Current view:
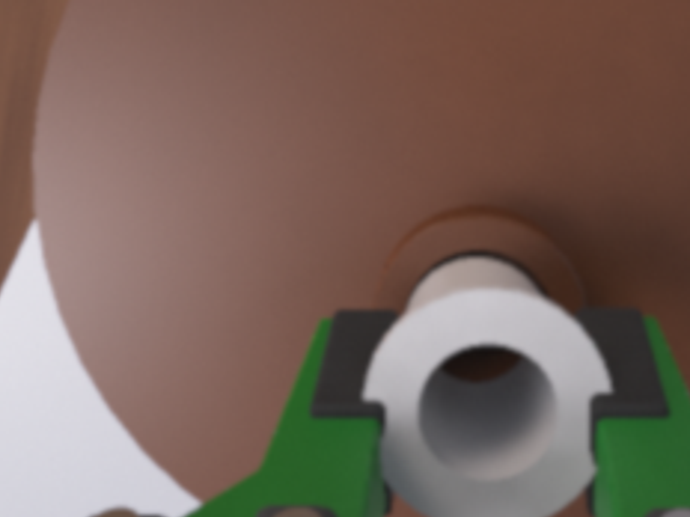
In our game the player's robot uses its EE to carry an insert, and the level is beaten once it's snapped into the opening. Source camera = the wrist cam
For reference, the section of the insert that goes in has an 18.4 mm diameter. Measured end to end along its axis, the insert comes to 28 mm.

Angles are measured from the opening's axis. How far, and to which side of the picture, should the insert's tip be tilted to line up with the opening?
2° to the right
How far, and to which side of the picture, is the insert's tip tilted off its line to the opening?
2° to the left
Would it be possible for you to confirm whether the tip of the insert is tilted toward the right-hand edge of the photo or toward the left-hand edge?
It is tilted toward the left-hand edge.
